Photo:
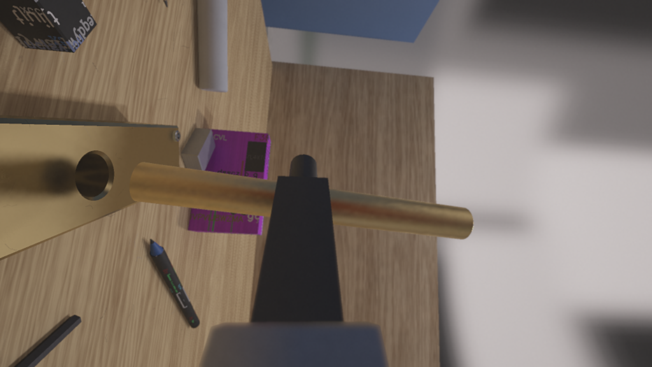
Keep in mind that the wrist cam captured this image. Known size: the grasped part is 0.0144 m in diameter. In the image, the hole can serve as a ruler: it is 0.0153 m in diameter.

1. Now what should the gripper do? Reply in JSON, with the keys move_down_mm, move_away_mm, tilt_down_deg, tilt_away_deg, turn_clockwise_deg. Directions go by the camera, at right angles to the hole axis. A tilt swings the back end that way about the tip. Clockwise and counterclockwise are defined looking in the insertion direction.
{"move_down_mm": -1.2, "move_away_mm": -2.7, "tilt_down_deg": -4, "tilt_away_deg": -6, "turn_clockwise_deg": 0}
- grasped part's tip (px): x=140, y=181
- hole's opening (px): x=96, y=175
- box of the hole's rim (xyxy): [77, 153, 112, 197]
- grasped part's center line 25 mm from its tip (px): x=212, y=191
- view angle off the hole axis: 54°
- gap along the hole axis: 13.3 mm
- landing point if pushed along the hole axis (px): x=101, y=179
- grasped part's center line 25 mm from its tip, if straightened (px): x=211, y=186
